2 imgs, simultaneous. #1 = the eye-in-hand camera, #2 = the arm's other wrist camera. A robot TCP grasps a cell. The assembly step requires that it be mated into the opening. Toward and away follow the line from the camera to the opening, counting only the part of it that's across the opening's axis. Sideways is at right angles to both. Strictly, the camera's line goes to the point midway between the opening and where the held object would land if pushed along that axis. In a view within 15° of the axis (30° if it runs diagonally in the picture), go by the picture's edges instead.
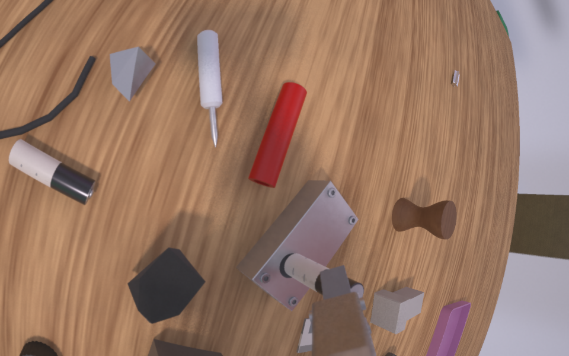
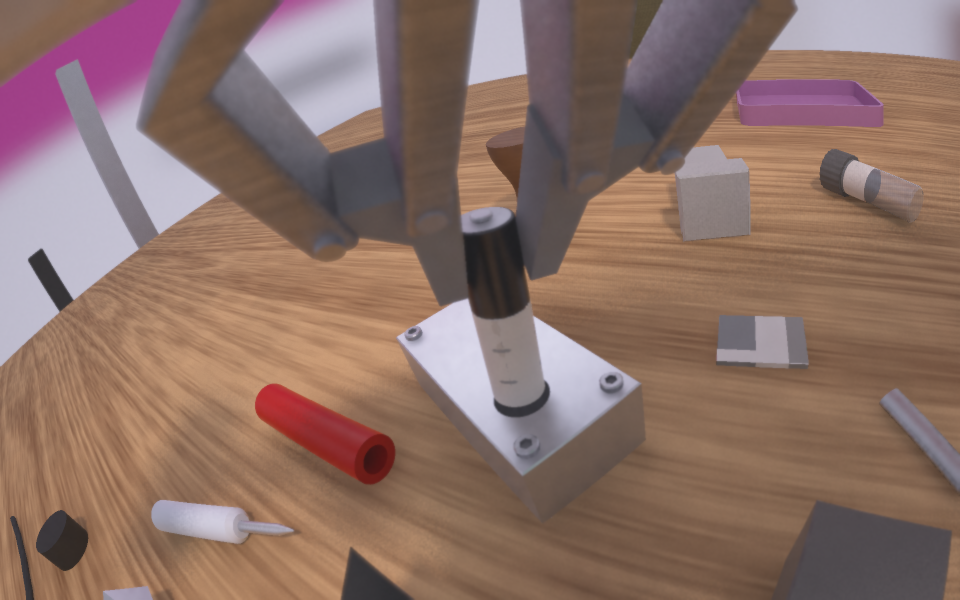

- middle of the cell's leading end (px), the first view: (293, 264)
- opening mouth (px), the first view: (290, 265)
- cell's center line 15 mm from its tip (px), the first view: (309, 272)
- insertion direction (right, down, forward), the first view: [-0.53, -0.01, 0.85]
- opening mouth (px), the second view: (521, 395)
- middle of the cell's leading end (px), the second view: (518, 388)
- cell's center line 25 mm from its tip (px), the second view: (502, 314)
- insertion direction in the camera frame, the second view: [0.29, 0.80, 0.53]
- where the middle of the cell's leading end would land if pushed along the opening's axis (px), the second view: (519, 390)
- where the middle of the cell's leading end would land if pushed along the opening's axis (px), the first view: (293, 264)

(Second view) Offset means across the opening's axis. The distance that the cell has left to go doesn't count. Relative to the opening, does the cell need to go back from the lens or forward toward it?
Forward toward the lens, 2 mm.

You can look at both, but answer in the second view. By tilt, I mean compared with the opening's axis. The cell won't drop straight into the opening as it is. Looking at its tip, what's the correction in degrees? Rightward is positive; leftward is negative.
+5°
